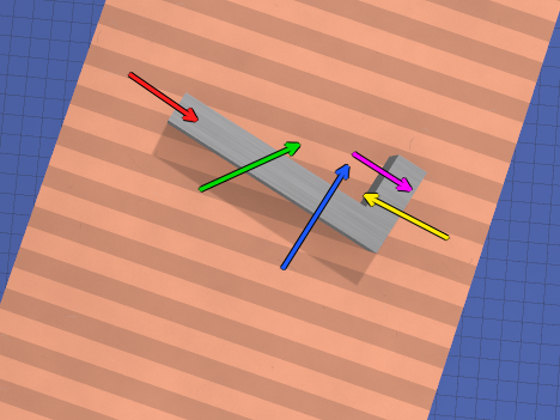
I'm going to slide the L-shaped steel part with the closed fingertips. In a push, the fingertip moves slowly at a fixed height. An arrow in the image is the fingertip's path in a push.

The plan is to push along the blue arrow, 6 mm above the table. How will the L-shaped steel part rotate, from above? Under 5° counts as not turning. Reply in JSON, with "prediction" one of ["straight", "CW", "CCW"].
{"prediction": "CCW"}
